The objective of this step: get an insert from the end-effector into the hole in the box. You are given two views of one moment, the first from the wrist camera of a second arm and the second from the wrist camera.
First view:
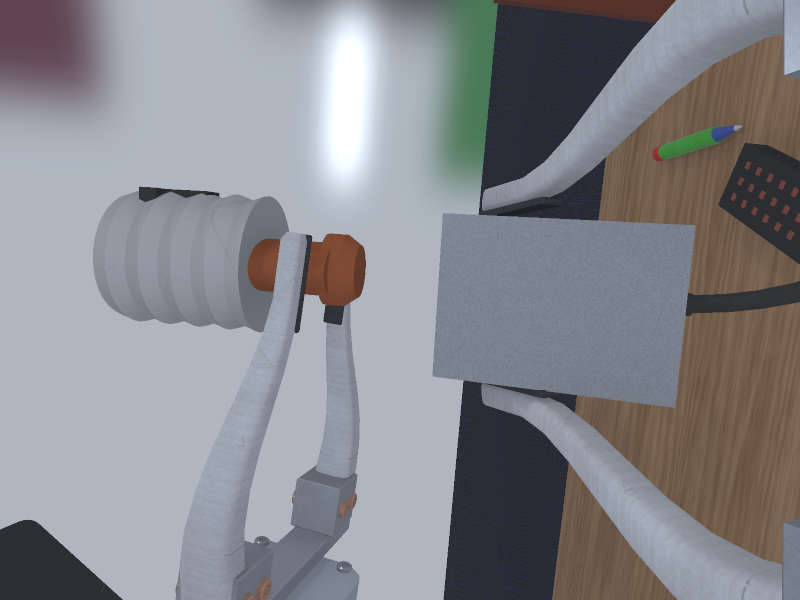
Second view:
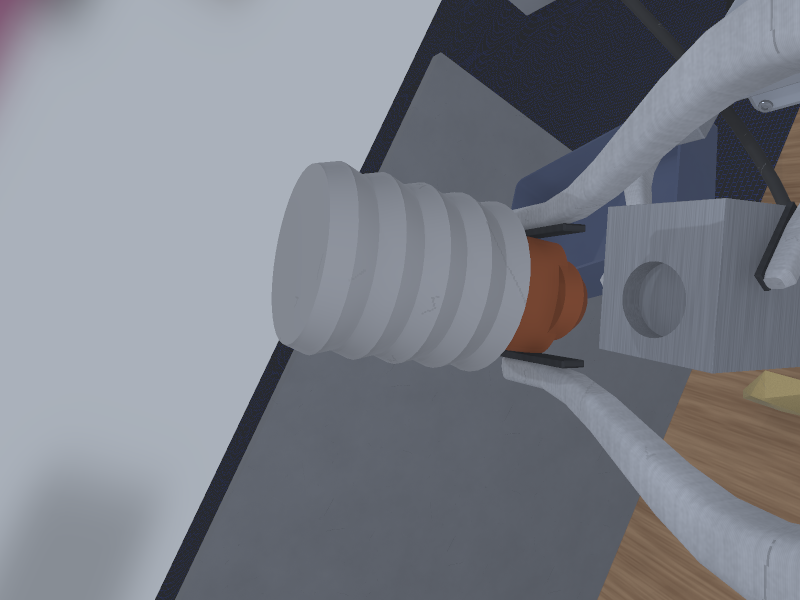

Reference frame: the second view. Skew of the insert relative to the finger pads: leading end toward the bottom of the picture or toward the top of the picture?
Down
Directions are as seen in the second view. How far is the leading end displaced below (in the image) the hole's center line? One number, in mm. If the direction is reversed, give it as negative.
1
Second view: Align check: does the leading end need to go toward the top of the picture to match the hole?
Yes
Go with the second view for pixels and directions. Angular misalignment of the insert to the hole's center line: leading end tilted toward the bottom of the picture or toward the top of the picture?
Down
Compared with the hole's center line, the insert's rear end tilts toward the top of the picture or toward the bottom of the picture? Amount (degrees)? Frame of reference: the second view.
8° up
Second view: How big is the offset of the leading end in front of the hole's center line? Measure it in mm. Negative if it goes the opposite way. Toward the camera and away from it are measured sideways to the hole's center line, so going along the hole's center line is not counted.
-2
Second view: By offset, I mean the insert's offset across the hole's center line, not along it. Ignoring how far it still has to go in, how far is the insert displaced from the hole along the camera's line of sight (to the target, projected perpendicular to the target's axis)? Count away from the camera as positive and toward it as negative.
+2 mm
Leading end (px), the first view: (360, 271)
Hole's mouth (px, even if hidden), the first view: (459, 285)
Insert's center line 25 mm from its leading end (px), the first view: (278, 265)
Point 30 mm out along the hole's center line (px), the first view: (357, 277)
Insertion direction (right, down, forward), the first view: [0.96, 0.09, -0.28]
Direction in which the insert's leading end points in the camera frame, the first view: [0.99, 0.08, -0.15]
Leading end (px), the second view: (565, 301)
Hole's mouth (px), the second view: (652, 299)
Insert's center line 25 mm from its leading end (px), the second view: (486, 287)
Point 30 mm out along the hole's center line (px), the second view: (569, 299)
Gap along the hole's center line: 30 mm
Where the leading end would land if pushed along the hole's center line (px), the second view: (647, 302)
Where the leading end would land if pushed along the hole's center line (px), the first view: (460, 279)
